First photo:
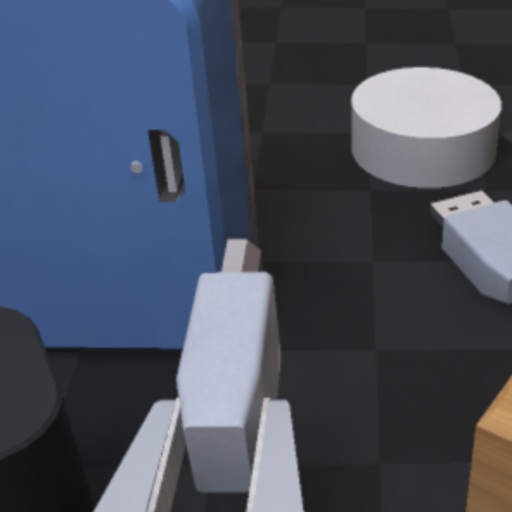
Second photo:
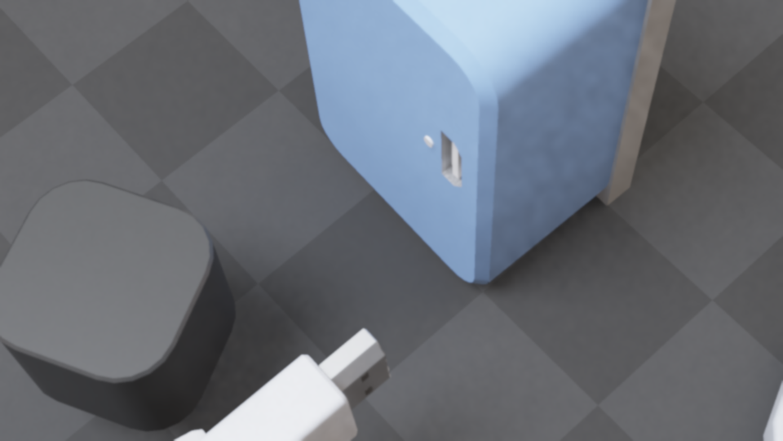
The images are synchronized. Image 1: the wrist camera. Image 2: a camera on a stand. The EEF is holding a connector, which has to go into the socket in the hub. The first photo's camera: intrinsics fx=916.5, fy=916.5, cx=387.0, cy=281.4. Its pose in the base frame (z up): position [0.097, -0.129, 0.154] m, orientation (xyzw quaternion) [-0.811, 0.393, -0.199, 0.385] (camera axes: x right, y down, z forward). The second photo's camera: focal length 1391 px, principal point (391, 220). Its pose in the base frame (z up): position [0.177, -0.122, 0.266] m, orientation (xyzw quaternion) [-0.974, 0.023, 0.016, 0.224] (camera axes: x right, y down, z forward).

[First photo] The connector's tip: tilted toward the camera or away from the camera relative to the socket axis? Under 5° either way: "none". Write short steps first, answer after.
Tip at (248, 276)
30 mm back along its center line: (223, 433)
If it were straight, that would be at (220, 429)
The difference has a component of 4.3 px away from the camera
At about 5.59 px/mm, that's 4.3 / 5.59 = 0.8 mm
Its rear end leans asin(0.8 / 30) = 2° that way, so its tip points toward the camera
So: none
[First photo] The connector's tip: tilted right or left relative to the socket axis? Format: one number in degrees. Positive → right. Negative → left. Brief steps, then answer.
Tip at (248, 276)
30 mm back along its center line: (223, 433)
If it were straight, that would be at (220, 429)
The difference has a component of 4.4 px right
At about 8.27 px/mm, that's 4.4 / 8.27 = 0.5 mm
Its rear end leans asin(0.5 / 30) = 1° that way, so its tip points left
So: -1
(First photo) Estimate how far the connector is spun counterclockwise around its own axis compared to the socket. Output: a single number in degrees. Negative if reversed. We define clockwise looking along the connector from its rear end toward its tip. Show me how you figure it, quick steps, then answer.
Across its tip, its midline runs from (233, 276) to (264, 275)
Matched to the socket, that would run from (233, 275) to (264, 276)
So it's rolled about 1° counterclockwise
So: 1
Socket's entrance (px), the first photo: (167, 167)
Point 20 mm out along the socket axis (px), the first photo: (144, 235)
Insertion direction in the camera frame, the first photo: [0.00, -0.62, 0.78]
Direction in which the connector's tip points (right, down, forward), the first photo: [-0.01, -0.65, 0.76]
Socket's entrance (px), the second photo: (451, 162)
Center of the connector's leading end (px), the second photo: (379, 354)
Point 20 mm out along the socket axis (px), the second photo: (354, 237)
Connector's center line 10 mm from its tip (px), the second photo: (327, 397)
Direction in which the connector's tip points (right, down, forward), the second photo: [0.76, -0.61, 0.23]
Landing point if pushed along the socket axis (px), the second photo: (524, 236)
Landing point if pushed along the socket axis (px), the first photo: (268, 170)
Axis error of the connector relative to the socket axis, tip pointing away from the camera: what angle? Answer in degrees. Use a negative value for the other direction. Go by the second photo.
-1
